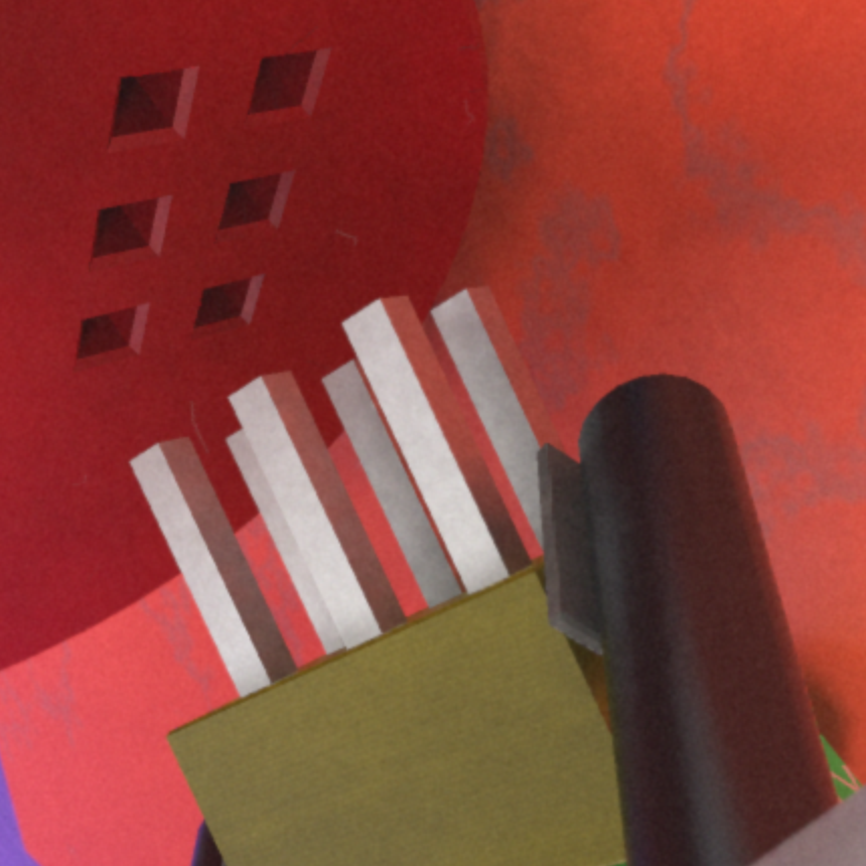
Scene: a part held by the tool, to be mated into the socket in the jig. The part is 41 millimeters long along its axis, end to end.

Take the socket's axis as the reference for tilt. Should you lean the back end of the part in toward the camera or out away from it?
toward

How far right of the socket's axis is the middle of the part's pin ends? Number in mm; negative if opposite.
-0.3

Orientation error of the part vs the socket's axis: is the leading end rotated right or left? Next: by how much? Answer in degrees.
right, 12°

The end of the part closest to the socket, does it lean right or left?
It leans right.

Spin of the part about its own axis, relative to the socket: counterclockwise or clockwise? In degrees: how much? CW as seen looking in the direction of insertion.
clockwise, 22°

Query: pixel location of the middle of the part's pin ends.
x=306, y=375

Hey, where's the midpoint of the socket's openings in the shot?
x=194, y=220

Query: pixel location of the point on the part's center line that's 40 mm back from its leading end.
x=521, y=832

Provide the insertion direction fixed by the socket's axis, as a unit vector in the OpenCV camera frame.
[-0.57, -0.77, 0.30]

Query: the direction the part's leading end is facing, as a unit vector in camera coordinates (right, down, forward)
[-0.42, -0.91, -0.01]

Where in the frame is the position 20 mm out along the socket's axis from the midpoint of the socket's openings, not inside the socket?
x=325, y=393

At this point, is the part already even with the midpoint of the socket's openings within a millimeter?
no

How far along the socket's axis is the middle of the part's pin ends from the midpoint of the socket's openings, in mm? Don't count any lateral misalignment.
17.8 mm

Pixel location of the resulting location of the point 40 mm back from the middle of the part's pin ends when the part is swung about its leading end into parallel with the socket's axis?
x=615, y=784

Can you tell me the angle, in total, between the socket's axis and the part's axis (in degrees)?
22°
